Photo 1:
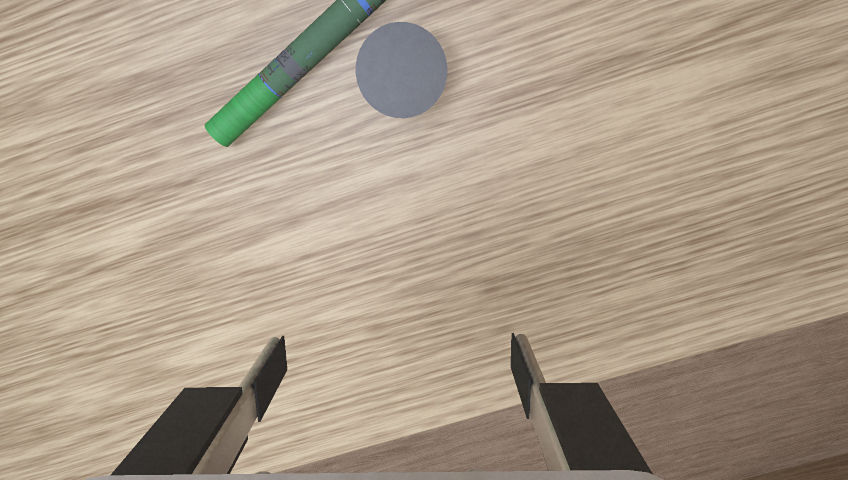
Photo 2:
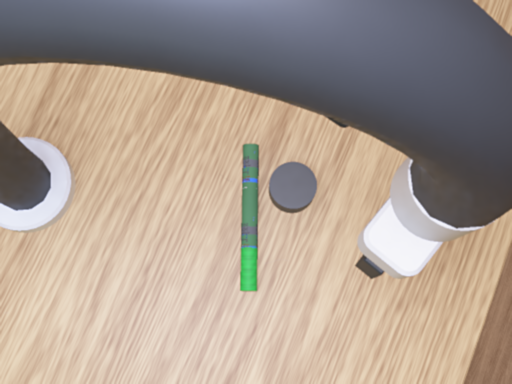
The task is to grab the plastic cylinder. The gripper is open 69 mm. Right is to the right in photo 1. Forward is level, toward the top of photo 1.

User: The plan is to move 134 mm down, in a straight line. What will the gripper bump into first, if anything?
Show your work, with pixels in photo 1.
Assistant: Path of the gripper's tip: (398, 351) to (411, 239)
Height above the table: 146 mm to 13 mm
Nothing is in the way.
Answer: Nothing

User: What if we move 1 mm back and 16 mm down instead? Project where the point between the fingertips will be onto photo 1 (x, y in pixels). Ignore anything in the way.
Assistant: (400, 330)

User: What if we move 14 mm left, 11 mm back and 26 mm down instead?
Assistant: (364, 345)

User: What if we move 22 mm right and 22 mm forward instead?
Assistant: (473, 283)

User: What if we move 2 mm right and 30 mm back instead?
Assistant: (404, 436)

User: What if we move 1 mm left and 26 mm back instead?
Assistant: (395, 425)

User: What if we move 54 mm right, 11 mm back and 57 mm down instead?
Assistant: (534, 312)

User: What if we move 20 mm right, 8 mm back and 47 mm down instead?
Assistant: (455, 316)

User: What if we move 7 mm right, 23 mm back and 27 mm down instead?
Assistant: (422, 373)
